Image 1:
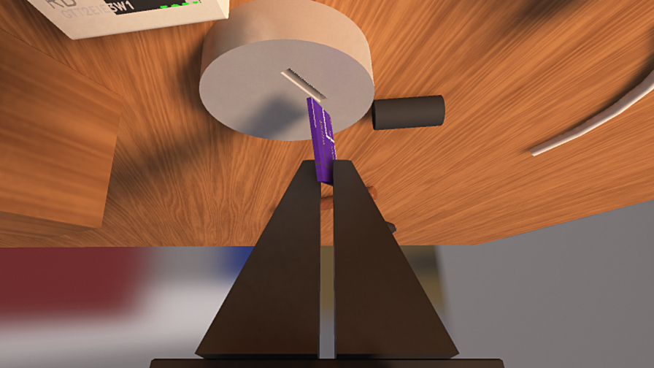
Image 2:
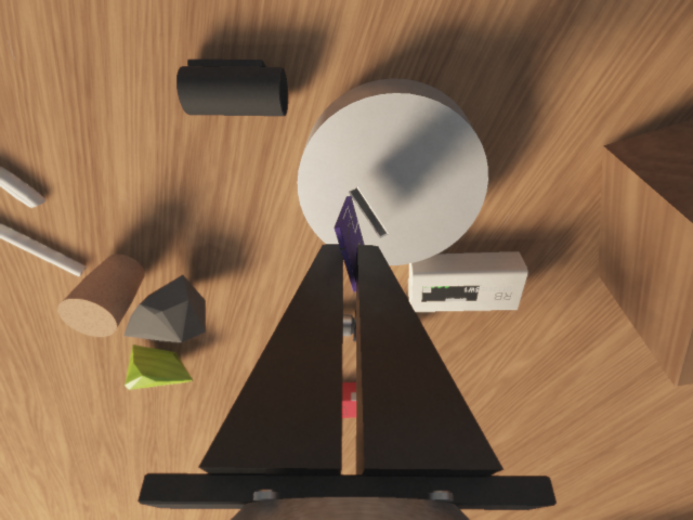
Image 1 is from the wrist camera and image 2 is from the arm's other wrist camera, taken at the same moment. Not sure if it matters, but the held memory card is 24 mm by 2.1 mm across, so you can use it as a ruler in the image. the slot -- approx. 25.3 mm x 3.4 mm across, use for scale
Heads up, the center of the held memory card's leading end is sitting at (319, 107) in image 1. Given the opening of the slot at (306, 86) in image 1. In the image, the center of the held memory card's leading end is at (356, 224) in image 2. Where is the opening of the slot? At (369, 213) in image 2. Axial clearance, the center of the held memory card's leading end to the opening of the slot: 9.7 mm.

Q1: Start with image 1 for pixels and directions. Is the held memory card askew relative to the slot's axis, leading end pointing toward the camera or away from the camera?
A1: toward
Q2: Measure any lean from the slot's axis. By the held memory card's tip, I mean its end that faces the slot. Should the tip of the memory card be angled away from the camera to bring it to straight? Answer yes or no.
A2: yes
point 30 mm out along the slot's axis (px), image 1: (308, 152)
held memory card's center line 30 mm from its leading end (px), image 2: (347, 258)
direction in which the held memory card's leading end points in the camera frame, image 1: [-0.13, -0.98, 0.15]
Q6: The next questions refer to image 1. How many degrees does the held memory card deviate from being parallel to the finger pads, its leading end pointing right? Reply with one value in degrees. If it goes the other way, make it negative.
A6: -8
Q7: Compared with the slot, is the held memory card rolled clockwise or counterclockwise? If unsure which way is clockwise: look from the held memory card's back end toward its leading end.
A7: clockwise
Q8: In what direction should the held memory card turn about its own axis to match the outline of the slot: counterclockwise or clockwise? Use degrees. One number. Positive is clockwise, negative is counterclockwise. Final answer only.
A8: -16
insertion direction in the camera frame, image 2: [0.04, -0.64, 0.77]
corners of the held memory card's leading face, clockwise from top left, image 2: (346, 196), (351, 195), (366, 250), (361, 251)
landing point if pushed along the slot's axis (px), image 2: (357, 211)
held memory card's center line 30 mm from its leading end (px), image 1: (329, 179)
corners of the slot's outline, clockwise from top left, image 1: (282, 72), (289, 69), (326, 99), (320, 101)
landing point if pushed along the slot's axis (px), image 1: (318, 87)
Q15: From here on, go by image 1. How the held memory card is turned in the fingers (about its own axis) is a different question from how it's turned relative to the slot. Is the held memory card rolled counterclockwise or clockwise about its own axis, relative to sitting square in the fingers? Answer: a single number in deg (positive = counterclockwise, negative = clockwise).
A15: 18
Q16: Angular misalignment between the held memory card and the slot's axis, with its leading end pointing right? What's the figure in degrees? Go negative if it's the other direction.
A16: -5
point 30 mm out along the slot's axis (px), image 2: (368, 258)
